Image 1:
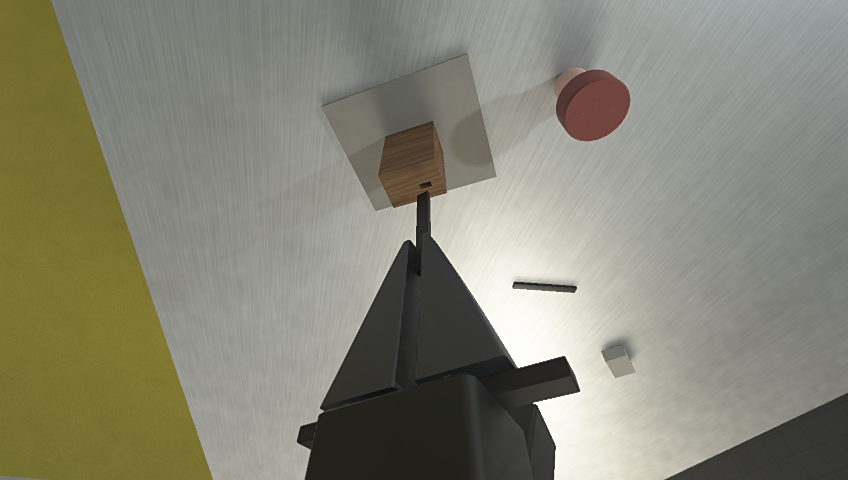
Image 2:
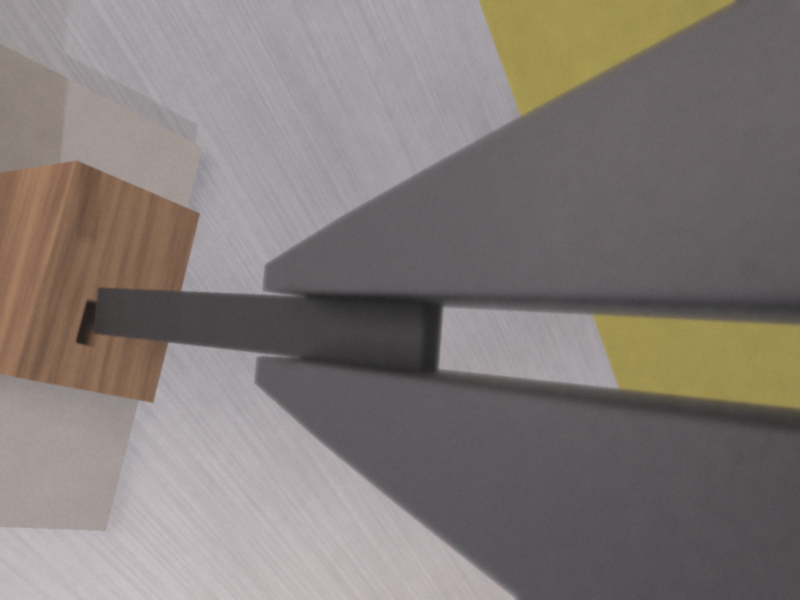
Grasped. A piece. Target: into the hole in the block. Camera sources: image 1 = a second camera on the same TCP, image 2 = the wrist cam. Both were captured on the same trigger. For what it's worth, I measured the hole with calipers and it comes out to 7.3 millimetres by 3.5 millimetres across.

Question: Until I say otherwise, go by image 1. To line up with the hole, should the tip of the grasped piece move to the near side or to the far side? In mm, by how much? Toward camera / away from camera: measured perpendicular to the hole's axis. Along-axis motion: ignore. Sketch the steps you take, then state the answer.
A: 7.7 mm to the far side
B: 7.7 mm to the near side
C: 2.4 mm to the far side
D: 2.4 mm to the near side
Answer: Image 1: leading end at (423, 194), hole at (425, 185)
Image 2: leading end at (105, 311), hole at (91, 323)
Let g be the gap along the axis, d the offset away from image 1's camera, and s the offset to the right in image 1
s ≈ -1.0 mm
In image 1 it looks 5.5 mm out along the axis: 0.53 g + 0.85 d = 5.5
In image 2 it looks 1.7 mm out along the axis: 0.49 g - 0.78 d - 0.39 s = 1.7
Solving: g = 6.5 mm, d = 2.4 mm
=> D
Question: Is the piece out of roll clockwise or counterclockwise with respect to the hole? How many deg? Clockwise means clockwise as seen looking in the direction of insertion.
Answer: 10° counterclockwise
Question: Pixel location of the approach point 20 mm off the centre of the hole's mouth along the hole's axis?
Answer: (425, 204)
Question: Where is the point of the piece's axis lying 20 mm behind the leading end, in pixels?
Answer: (423, 215)
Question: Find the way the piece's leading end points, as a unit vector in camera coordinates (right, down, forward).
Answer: [0.00, -0.65, 0.76]
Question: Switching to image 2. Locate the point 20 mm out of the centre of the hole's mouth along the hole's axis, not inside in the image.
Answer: (164, 330)
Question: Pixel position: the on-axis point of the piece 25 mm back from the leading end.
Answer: (206, 319)
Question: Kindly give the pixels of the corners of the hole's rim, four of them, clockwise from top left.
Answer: (87, 298), (107, 303), (95, 347), (75, 342)
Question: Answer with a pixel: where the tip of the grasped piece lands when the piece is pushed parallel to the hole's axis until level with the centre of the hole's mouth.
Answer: (82, 309)
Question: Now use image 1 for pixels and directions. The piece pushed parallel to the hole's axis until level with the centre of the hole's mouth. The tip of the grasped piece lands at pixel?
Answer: (423, 188)
